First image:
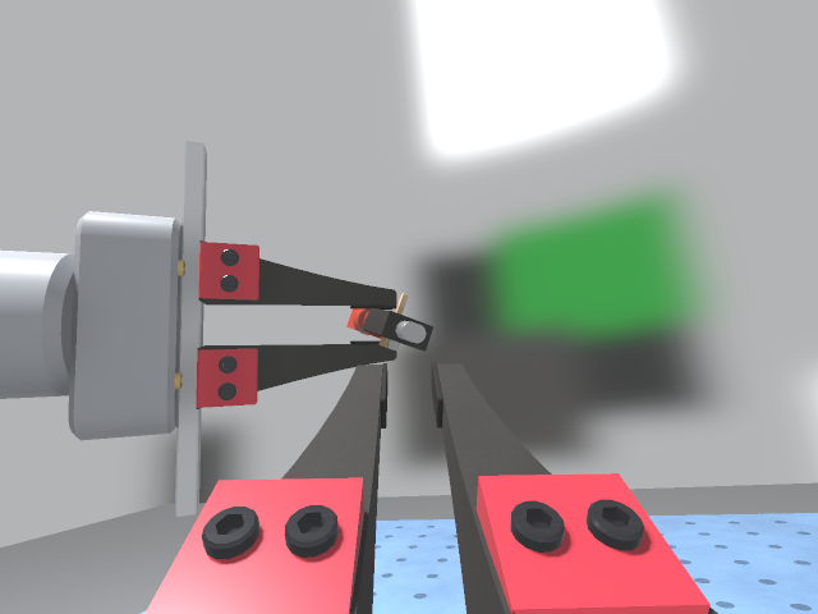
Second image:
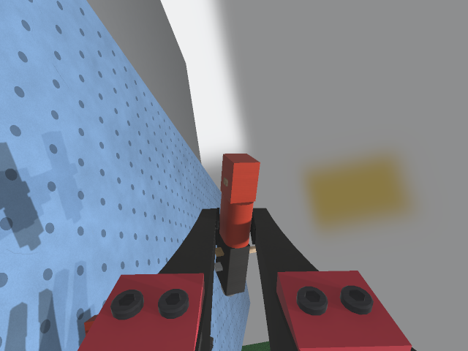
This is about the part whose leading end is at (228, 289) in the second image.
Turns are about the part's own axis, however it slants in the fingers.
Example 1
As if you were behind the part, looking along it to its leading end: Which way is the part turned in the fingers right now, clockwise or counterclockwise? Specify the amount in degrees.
18.9 degrees counterclockwise
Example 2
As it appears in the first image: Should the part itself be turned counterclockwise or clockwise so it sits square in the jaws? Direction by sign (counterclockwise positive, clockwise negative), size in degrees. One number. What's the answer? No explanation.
18.9
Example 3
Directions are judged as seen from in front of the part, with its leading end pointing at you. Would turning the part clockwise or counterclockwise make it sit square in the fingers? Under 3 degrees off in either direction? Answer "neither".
Counterclockwise
